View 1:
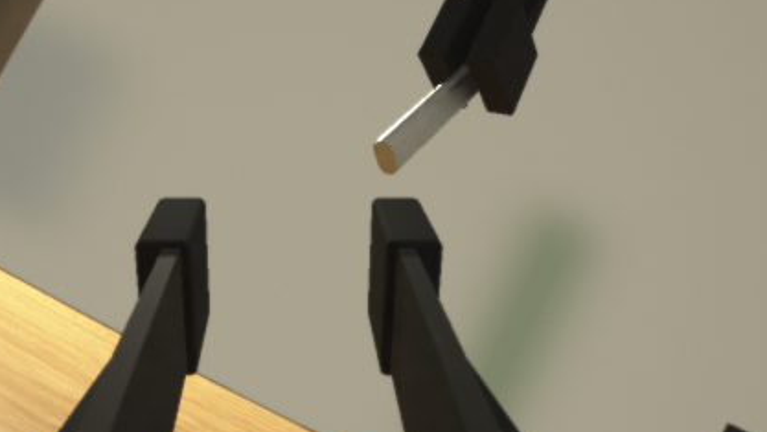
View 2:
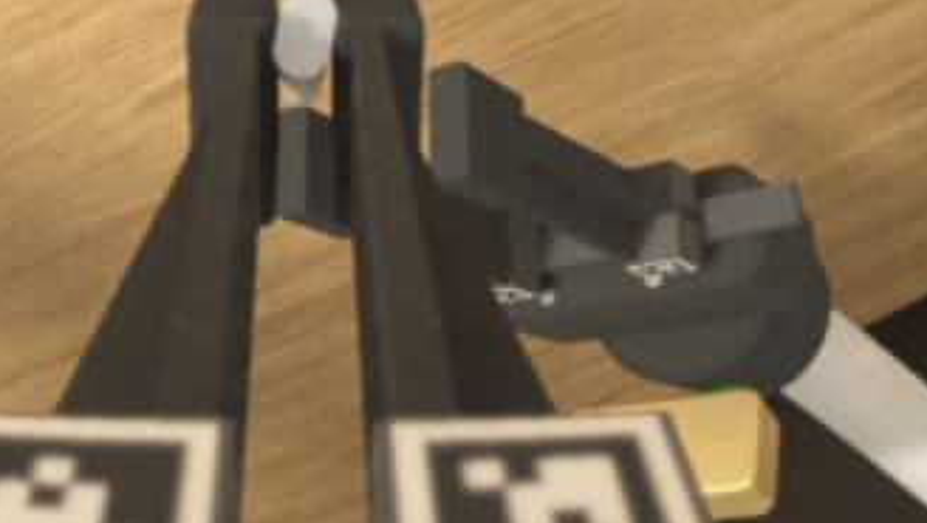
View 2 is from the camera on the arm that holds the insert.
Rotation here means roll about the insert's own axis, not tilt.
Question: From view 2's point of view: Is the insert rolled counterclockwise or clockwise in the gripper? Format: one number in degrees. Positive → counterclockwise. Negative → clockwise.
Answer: -9
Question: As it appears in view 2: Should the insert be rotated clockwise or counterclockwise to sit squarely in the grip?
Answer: Counterclockwise
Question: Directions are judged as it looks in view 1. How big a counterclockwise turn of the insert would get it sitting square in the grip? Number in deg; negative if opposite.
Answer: -9
